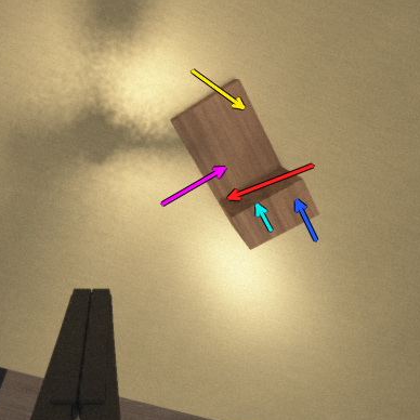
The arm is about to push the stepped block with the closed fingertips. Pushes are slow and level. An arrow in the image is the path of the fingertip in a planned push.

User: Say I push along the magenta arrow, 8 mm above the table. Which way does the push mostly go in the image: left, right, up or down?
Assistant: right

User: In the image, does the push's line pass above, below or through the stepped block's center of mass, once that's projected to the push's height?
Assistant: Above it

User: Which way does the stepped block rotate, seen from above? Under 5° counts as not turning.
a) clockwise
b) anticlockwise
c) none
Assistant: a
